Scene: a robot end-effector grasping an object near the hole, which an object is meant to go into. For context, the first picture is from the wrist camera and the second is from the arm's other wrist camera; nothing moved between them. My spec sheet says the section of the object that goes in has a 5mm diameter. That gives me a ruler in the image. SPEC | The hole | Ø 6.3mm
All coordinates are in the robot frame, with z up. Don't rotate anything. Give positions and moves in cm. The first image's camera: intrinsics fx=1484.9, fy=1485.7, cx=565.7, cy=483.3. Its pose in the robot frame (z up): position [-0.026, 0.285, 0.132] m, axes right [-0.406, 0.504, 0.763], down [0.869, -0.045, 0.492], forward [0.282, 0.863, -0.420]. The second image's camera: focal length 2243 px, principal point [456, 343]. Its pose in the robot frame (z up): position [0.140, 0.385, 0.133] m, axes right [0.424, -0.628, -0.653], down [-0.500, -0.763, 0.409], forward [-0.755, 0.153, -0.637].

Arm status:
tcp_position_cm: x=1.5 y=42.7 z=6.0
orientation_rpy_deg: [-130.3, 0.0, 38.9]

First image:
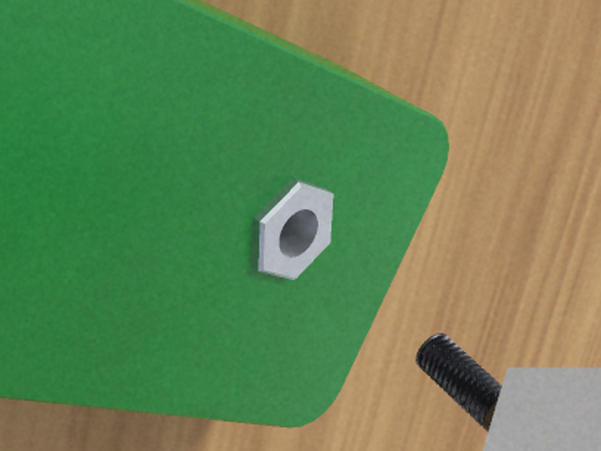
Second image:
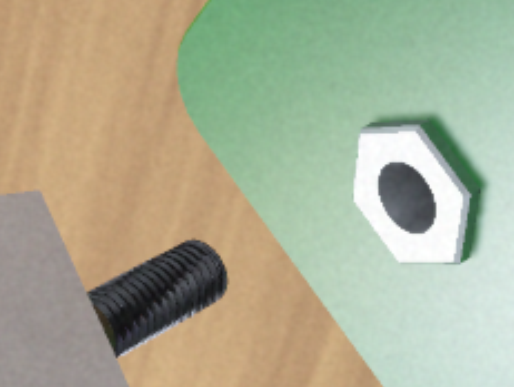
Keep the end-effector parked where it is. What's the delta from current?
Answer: x=0.0 y=0.0 z=0.0
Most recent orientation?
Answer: [-130.3, 0.0, 38.9]
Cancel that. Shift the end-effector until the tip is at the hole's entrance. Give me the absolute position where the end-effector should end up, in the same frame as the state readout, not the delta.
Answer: x=1.1 y=42.6 z=3.7
